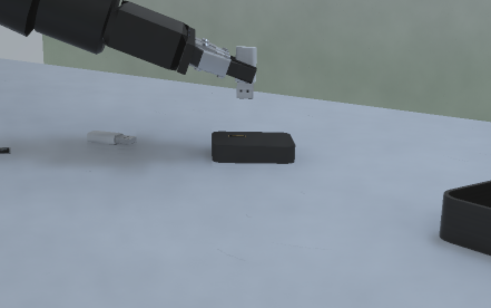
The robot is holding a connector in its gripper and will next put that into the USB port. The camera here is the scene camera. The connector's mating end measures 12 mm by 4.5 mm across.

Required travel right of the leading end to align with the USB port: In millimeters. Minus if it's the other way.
-5.4
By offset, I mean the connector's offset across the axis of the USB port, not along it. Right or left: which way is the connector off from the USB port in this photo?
It's off to the right.
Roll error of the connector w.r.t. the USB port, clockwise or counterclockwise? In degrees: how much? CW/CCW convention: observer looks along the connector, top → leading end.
Can't tell exactly from this view: somewhere between 26.0° clockwise and 6.0° counterclockwise. I'd look again from closer, or from another side.
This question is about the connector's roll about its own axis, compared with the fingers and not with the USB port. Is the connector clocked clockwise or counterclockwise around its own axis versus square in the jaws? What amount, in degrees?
Unclear from this view: somewhere between 37.0° clockwise and 4.0° clockwise. A closer look or another angle would help.
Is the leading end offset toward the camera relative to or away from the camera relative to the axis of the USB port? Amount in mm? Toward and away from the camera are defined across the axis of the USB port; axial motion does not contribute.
Unclear from this view: somewhere between 17.0 mm toward and 1.0 mm away. A closer look or another angle would help.
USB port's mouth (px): [236, 136]
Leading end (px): [244, 98]
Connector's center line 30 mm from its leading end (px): [246, 57]
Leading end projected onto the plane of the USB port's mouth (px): [244, 136]
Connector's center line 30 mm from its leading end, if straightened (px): [245, 57]
